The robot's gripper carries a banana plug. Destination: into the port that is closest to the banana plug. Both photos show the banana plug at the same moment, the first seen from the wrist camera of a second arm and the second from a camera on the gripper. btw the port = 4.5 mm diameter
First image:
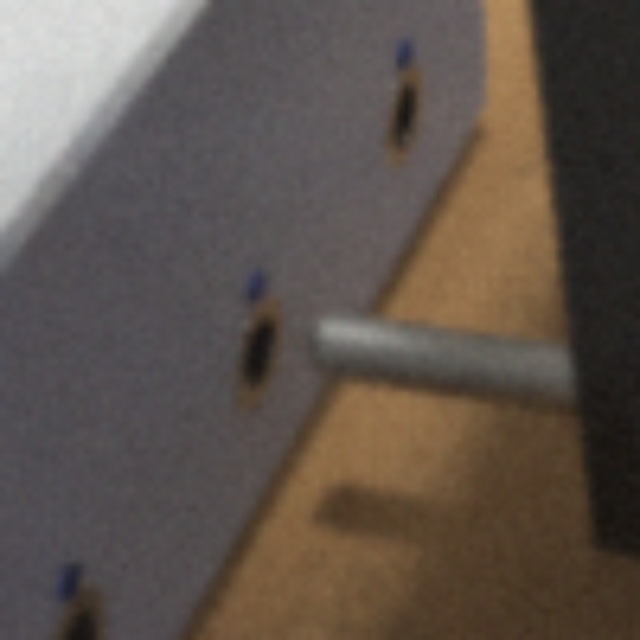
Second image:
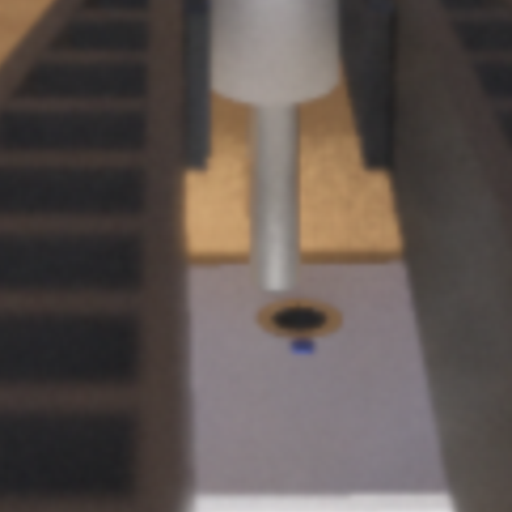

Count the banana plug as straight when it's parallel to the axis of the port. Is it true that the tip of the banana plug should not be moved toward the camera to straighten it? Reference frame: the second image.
No
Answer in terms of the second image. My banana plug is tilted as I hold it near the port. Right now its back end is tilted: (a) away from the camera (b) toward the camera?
b
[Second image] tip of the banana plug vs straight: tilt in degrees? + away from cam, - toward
+3°
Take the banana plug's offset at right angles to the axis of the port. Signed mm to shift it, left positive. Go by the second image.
-2 mm
